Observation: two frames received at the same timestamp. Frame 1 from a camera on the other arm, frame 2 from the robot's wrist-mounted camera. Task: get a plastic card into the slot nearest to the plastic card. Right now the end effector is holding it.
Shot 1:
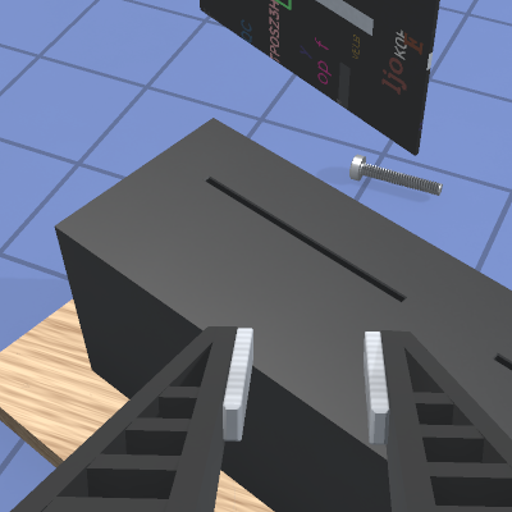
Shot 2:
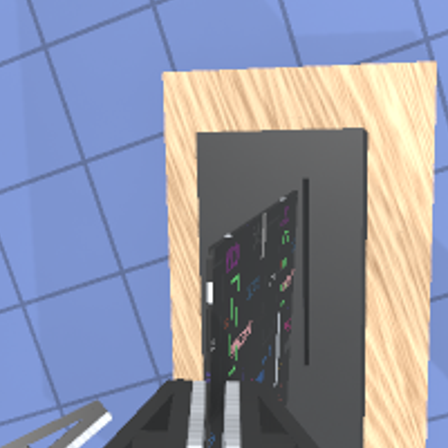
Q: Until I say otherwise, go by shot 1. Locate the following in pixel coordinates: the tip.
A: x=303, y=78

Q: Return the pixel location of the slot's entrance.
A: x=299, y=235

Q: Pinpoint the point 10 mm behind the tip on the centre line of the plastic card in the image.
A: x=303, y=33

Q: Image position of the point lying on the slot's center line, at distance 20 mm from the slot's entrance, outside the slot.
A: x=299, y=162

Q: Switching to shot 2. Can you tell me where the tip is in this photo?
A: x=290, y=300

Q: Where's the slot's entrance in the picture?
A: x=306, y=274

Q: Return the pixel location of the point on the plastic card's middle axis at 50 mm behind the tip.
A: x=251, y=355

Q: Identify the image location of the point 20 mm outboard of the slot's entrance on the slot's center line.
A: x=299, y=283

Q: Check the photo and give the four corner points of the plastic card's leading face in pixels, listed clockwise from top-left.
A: x=294, y=195, x=297, y=195, x=287, y=397, x=284, y=397

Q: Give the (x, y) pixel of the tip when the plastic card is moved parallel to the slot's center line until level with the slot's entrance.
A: x=306, y=278

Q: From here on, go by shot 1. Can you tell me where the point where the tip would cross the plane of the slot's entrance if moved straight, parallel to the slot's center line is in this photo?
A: x=304, y=238

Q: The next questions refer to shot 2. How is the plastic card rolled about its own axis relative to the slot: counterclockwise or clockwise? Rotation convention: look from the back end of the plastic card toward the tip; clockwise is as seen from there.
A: clockwise

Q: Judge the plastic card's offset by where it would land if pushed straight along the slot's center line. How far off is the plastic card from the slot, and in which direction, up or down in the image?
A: 1 mm down

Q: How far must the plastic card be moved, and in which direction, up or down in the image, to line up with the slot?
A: 1 mm up

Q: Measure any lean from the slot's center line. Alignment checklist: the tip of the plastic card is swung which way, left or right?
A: right

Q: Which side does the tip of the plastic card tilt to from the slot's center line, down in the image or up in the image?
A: up

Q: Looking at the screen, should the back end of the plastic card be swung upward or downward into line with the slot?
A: upward
